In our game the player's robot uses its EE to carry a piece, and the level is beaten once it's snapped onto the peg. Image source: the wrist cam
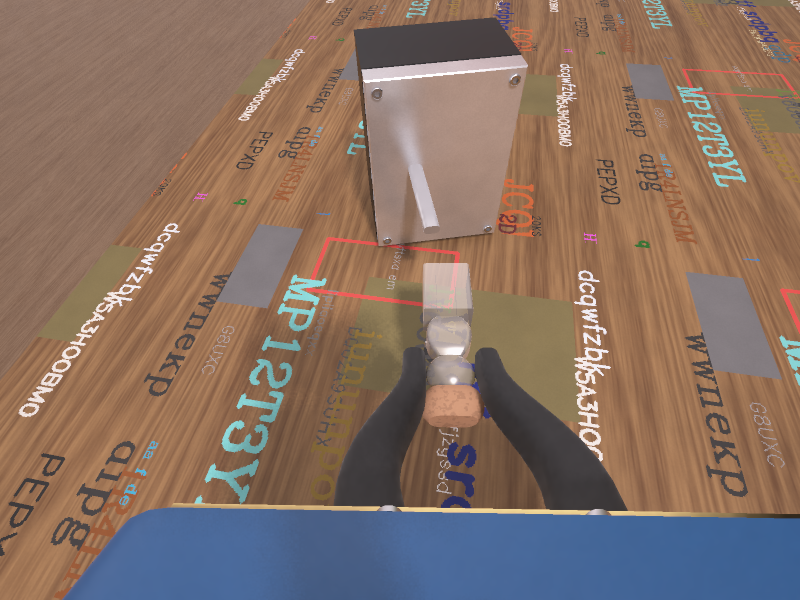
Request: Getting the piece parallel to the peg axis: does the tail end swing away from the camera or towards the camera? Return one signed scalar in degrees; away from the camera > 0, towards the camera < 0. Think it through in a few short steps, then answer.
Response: If it were straight, the piece would be seen about 51° from end-on
It's seen about 49° from end-on
Its tail end leans 51 - 49 = 2° towards the camera, so its leading end points away from the camera
So: 2

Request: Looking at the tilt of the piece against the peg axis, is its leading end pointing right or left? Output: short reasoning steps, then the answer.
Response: Leading end at (444,275)
50 mm back along its center line: (450,381)
If it were straight, that would be at (473,381)
The difference has a component of 21.9 px left
At about 2.83 px/mm, that's 21.9 / 2.83 = 7.7 mm
Its tail end leans asin(7.7 / 50) = 9° that way, so its leading end points right
So: right

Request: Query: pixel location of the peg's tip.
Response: (431,230)

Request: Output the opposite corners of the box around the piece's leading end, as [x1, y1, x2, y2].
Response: [422, 262, 469, 287]

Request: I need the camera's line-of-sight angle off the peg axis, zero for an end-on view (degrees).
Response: 45°

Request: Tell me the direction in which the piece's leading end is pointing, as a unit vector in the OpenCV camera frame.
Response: [0.02, -0.79, 0.62]

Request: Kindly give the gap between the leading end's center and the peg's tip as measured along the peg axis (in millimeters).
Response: 29.5 mm

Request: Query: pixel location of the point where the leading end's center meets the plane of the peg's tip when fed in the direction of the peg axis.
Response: (432,228)
